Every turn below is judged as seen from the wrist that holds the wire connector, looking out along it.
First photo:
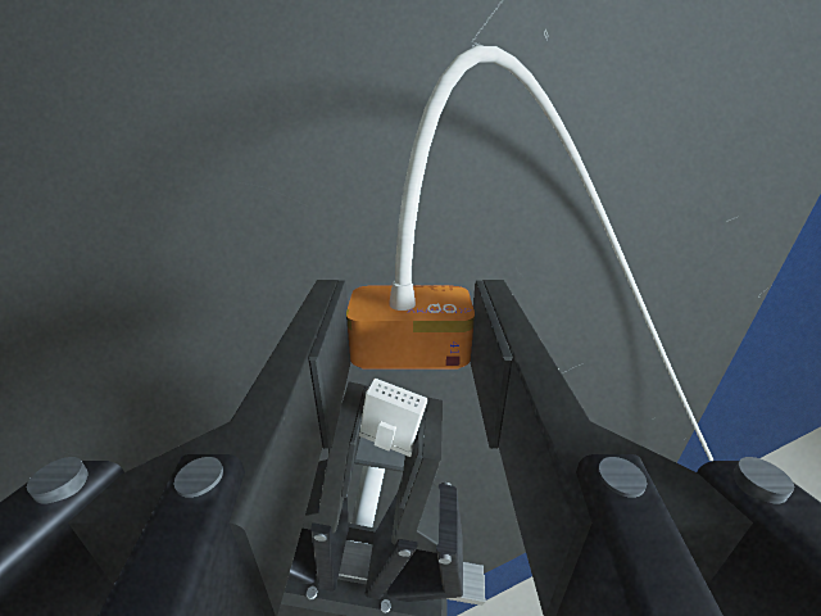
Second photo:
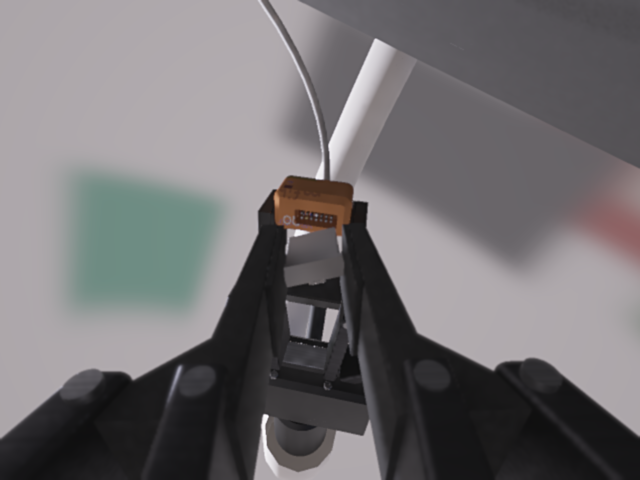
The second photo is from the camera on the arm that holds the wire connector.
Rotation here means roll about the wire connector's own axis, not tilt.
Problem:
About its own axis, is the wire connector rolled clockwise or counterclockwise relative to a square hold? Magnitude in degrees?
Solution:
13 deg counterclockwise
